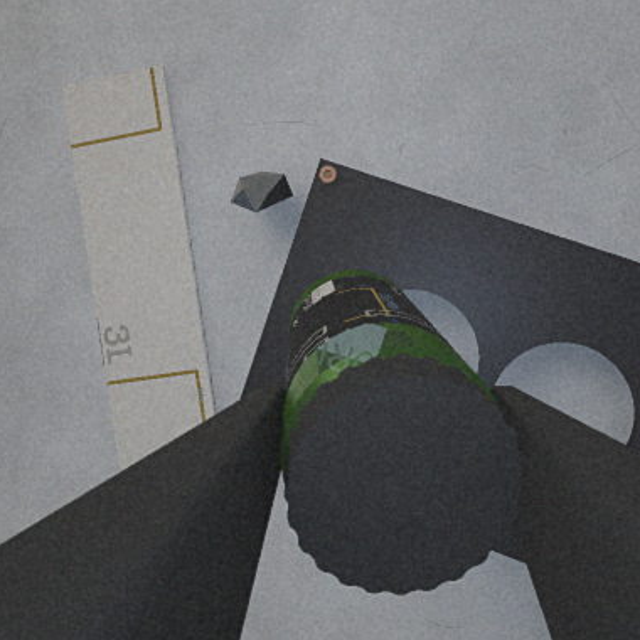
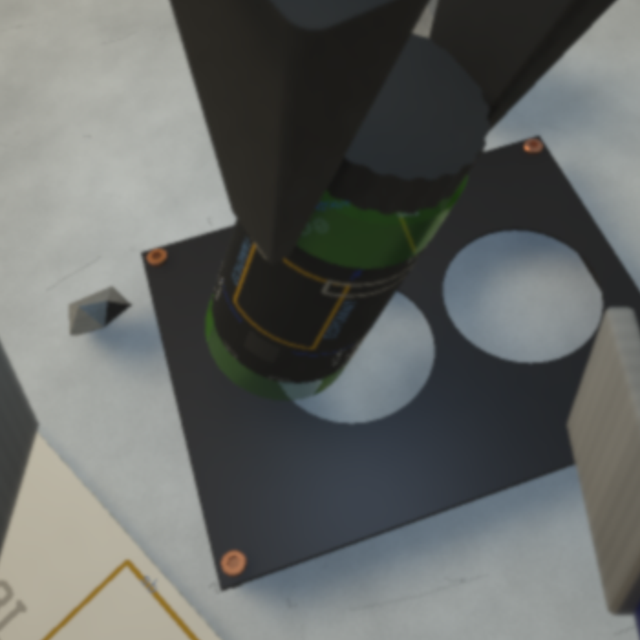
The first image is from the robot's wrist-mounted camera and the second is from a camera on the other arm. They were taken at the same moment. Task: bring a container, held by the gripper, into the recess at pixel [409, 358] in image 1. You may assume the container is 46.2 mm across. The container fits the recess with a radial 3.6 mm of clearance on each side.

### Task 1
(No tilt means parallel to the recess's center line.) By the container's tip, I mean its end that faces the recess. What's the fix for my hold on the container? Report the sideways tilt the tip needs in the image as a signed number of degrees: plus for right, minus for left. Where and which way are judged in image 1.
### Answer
14°

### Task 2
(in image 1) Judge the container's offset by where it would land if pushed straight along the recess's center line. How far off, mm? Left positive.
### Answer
19.8 mm

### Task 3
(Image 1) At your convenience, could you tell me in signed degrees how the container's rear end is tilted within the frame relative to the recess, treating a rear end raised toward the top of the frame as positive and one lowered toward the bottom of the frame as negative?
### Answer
-12°

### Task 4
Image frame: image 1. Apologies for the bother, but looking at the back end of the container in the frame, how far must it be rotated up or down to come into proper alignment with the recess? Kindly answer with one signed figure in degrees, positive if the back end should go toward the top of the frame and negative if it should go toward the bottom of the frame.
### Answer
+12°

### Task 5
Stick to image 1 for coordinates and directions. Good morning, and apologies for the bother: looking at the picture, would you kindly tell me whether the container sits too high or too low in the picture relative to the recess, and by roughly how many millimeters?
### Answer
Too high, by 11.1 mm

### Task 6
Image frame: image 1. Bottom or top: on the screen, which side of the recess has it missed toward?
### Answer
top

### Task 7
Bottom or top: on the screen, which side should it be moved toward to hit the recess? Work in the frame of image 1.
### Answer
bottom
